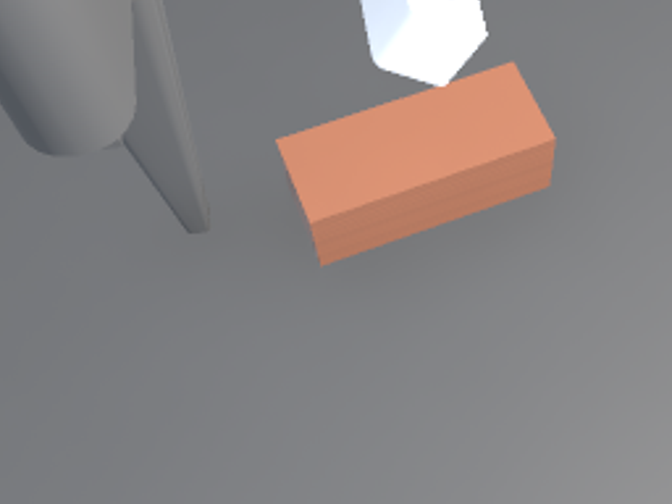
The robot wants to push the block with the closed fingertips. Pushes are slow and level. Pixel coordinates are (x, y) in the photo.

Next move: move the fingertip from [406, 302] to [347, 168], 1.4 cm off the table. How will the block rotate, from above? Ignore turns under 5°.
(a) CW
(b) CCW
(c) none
a
